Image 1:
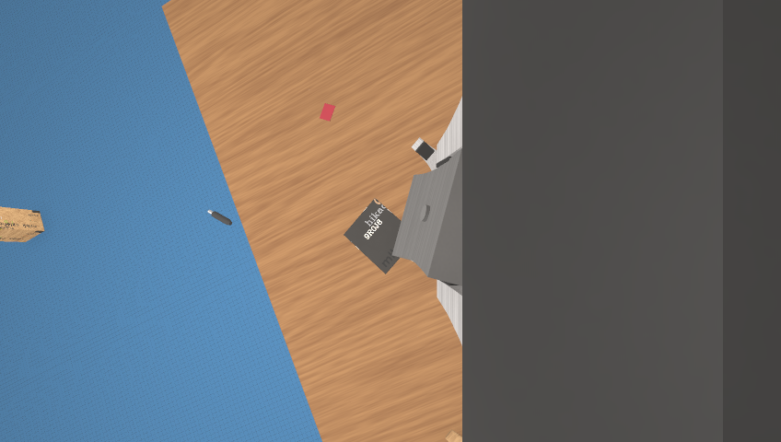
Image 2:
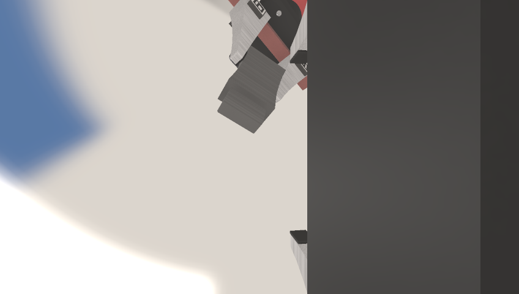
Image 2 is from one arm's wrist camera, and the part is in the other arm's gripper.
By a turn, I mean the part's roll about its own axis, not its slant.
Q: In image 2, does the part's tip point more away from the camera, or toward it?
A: toward

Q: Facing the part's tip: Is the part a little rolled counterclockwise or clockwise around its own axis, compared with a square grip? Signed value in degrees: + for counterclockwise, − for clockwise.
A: 15

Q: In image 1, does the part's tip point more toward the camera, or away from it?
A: away

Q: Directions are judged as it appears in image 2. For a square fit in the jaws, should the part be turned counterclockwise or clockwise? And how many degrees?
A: clockwise, 15°
